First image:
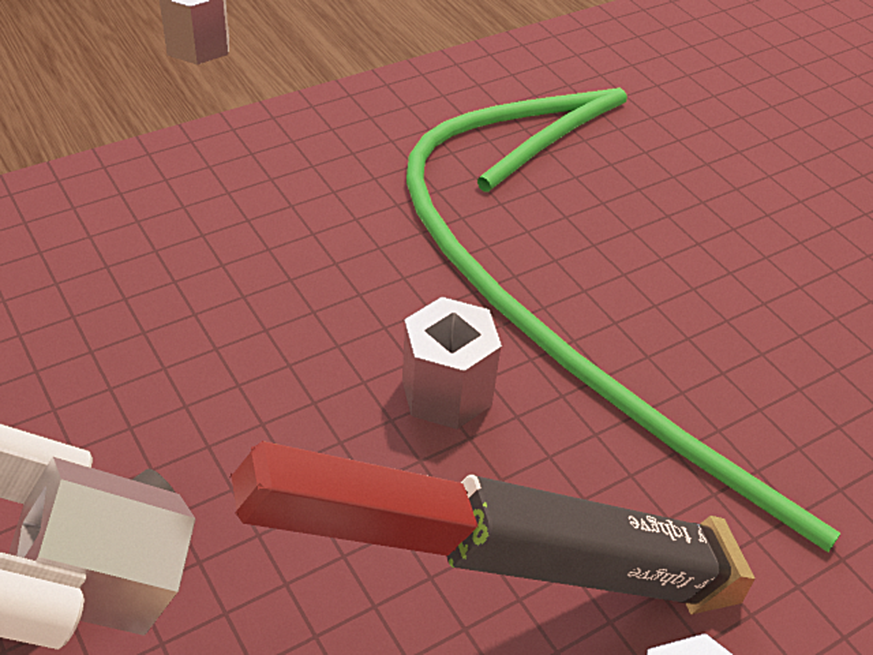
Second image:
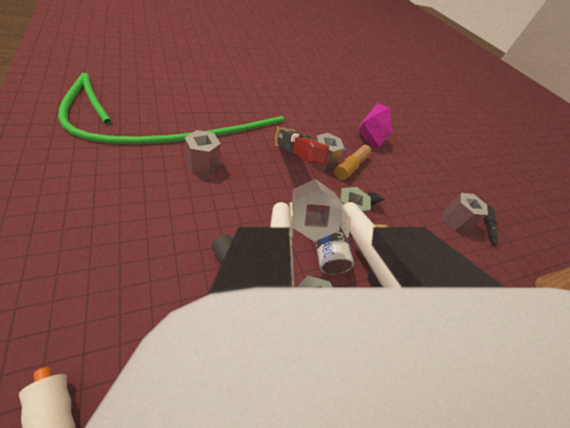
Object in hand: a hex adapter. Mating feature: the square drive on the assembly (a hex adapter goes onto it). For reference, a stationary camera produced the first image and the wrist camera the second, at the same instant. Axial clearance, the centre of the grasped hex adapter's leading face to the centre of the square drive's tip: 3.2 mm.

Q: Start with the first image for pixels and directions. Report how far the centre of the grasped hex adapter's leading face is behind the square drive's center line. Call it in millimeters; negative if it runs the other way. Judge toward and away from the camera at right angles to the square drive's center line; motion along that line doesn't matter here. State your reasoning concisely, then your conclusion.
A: The first image: leading end at [163, 563], square drive at [244, 480]
The second image: leading end at [312, 202], square drive at [319, 154]
Let g be the gap along the axis, d the offset away from the first image's camera, and s the offset downward in the first image
s ≈ 19.2 mm
In the first image it looks 13.1 mm out along the axis: 0.89 g + 0.45 d - 0.02 s = 13.1
In the second image it looks 28.9 mm across the axis (down is positive): 0.94 d + 0.35 s = 28.9
Solving: g = 3.2 mm, d = 23.6 mm
Final answer: 23.6

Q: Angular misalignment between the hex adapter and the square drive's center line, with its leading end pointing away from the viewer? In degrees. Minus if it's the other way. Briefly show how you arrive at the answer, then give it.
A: If it were straight, the hex adapter would be seen about 66° from end-on
It's seen about 71° from end-on
Its rear end leans 71 - 66 = 5° away from the viewer, so its leading end points toward the viewer
Final answer: -5

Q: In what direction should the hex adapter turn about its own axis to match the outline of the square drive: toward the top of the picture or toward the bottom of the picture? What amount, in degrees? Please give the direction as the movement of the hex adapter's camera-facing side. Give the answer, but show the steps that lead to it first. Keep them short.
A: Across its leading end, its midline runs from [162, 614] to [165, 516]
Matched to the square drive, that would run from [160, 616] to [166, 513]
So it's rolled about 4° toward the top of the picture
Final answer: Down, 4 deg

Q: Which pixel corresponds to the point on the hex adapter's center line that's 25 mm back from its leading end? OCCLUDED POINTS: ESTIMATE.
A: [50, 533]

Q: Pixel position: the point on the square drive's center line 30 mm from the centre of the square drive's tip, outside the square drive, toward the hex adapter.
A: [102, 454]

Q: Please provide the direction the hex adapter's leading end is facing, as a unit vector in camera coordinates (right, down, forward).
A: [0.81, 0.35, 0.47]

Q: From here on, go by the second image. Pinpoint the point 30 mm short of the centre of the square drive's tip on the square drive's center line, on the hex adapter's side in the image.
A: [333, 162]

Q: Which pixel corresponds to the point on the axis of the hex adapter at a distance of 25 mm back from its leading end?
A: [316, 213]

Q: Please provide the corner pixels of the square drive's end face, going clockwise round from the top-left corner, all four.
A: [312, 145], [328, 147], [325, 164], [309, 161]

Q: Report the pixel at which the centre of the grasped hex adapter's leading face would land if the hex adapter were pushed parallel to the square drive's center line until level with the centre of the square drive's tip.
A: [311, 200]

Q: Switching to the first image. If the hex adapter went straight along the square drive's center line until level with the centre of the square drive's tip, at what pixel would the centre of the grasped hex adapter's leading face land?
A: [177, 564]
